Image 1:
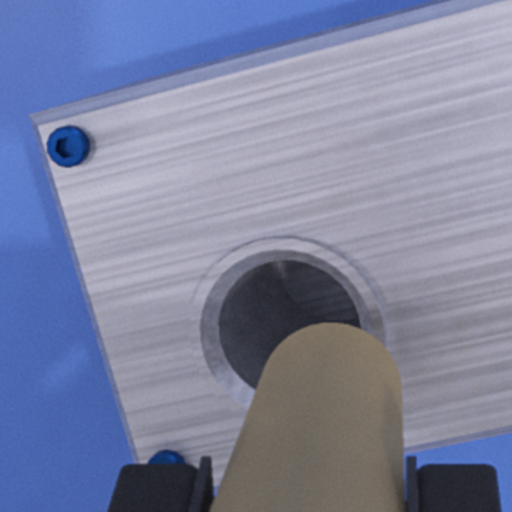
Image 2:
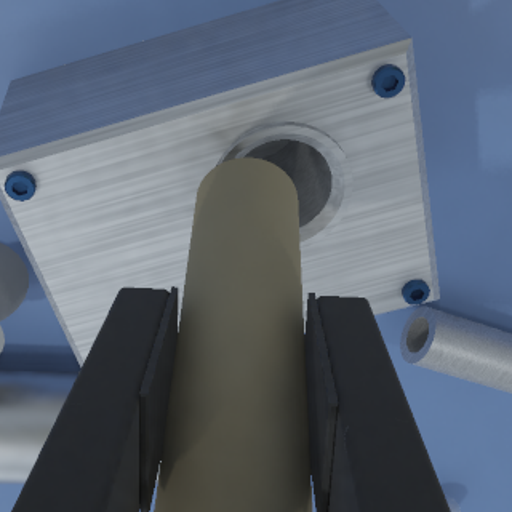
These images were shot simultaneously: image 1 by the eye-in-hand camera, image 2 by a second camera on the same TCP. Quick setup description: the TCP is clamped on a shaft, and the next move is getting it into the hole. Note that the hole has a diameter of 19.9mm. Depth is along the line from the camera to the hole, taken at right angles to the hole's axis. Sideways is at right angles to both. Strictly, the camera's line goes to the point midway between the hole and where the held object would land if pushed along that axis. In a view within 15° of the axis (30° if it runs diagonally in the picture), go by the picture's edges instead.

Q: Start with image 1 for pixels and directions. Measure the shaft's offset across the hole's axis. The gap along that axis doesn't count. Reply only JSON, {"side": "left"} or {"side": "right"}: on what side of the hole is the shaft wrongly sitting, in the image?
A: {"side": "right"}
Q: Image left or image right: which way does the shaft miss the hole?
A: Image right
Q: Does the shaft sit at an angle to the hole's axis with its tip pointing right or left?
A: left
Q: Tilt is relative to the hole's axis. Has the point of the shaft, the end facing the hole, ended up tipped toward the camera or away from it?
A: Away from it
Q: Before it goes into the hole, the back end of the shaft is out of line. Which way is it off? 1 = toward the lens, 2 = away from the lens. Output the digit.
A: 1
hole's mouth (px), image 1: x=285, y=336
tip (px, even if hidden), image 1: x=331, y=387
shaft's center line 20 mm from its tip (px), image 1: x=322, y=444
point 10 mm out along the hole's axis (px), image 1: x=267, y=362
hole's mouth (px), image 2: x=282, y=192
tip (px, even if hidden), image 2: x=247, y=196
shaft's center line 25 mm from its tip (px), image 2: x=243, y=284
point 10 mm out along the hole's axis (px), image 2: x=290, y=219
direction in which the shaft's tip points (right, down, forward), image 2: [0.07, -0.64, 0.76]
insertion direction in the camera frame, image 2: [-0.07, -0.58, 0.81]
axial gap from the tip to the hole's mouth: 8 mm
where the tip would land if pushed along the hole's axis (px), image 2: x=241, y=176
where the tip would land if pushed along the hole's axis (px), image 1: x=342, y=365
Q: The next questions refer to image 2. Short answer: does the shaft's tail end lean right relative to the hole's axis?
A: no
